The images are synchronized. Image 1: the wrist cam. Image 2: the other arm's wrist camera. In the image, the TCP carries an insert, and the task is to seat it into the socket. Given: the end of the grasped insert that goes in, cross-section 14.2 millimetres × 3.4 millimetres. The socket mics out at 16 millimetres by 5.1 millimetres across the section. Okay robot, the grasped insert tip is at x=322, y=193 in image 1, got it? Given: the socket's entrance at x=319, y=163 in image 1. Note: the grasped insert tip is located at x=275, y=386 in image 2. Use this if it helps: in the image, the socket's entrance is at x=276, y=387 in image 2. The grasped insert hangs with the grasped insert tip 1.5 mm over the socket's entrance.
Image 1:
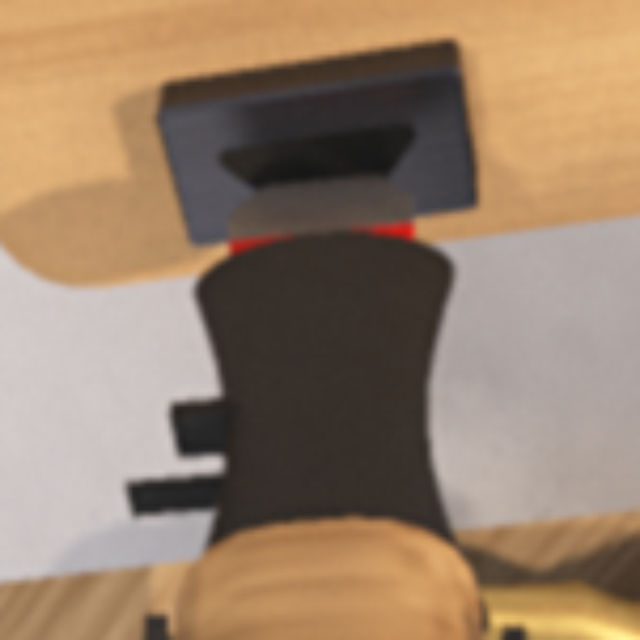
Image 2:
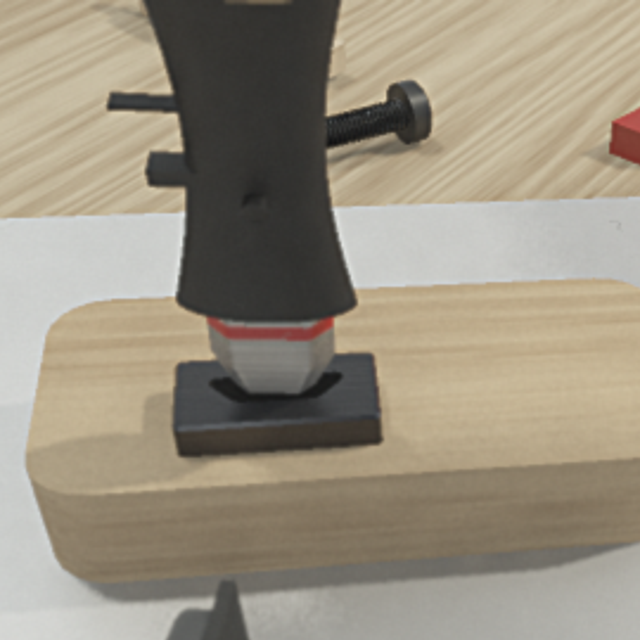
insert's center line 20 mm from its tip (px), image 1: x=325, y=349
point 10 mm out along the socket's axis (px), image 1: x=316, y=236
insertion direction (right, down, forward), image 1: [0.03, -0.71, 0.70]
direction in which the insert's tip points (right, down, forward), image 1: [-0.01, -0.71, 0.70]
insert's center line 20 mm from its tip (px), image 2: x=262, y=236
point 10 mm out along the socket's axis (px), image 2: x=267, y=317
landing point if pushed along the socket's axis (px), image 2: x=276, y=396
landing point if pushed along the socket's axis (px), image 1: x=323, y=182

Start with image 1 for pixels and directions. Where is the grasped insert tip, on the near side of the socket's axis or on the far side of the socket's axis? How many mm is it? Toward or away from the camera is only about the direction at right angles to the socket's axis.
1.8 mm to the far side

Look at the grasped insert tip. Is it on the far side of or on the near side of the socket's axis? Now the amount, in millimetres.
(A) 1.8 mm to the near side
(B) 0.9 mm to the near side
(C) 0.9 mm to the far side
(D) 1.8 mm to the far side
D

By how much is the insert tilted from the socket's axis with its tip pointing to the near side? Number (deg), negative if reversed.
0

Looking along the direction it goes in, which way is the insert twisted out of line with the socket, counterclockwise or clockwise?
It's twisted 4° clockwise out of line.

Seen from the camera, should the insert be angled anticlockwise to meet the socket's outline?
Yes

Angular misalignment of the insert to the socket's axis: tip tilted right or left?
left

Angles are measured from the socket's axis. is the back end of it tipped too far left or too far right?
right
